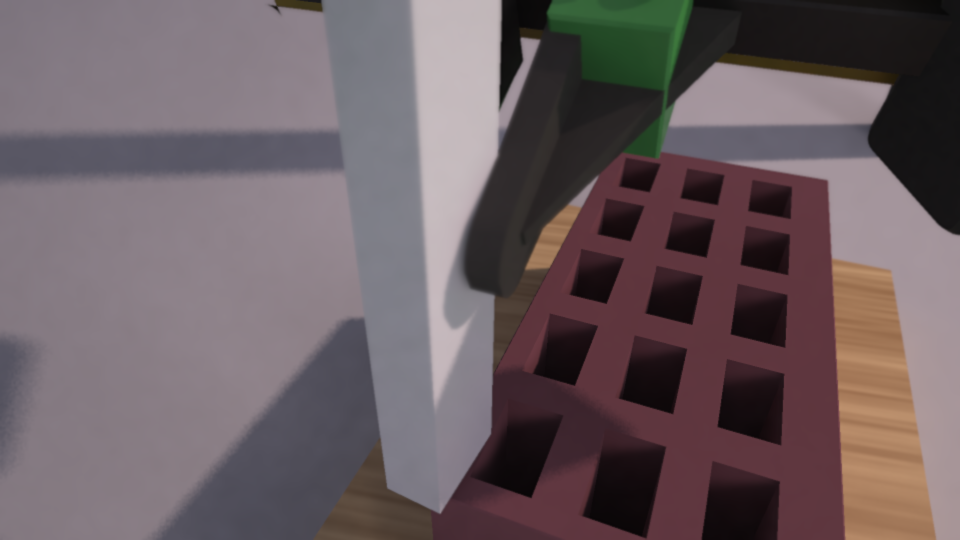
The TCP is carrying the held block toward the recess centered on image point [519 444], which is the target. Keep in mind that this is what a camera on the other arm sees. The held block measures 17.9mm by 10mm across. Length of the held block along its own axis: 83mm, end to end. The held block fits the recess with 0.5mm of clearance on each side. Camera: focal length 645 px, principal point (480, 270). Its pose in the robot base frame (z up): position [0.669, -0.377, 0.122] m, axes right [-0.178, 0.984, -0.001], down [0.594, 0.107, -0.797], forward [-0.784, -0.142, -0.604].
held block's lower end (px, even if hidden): (441, 463)

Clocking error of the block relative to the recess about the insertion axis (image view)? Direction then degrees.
CW 5 deg

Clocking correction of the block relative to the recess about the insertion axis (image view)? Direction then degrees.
CCW 5 deg

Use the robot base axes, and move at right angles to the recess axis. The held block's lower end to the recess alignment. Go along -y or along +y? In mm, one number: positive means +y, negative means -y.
12.5
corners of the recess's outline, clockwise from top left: (508, 398), (563, 415), (531, 498), (470, 476)

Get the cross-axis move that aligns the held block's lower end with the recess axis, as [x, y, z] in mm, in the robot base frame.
[-7.5, 12.5, 0.0]

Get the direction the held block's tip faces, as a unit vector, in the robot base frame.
[0.01, 0.00, -1.00]

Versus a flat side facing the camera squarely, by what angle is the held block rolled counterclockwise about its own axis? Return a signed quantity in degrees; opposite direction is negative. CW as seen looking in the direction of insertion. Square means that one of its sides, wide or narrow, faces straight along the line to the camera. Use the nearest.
-33
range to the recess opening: 12.0 cm

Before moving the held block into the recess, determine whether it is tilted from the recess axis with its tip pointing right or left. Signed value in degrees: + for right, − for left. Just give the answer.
0

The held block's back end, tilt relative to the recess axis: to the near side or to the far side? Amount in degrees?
0°

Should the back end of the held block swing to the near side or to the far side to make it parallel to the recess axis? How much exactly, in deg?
0°

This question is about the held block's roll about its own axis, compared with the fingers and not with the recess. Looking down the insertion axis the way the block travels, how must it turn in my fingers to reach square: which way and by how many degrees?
Counterclockwise, 5 degrees

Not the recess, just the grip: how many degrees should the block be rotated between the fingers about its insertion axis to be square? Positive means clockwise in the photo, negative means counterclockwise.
-5°
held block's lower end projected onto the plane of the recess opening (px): (441, 469)
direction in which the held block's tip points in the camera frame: [0.00, 0.80, 0.60]
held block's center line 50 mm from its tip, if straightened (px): (426, 216)
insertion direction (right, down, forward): [0.00, 0.80, 0.60]

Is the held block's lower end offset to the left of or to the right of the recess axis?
left

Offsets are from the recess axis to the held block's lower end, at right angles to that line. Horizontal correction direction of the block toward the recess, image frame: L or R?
R

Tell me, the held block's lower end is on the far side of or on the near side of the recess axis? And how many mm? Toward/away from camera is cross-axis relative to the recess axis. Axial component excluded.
near side, 5.2 mm
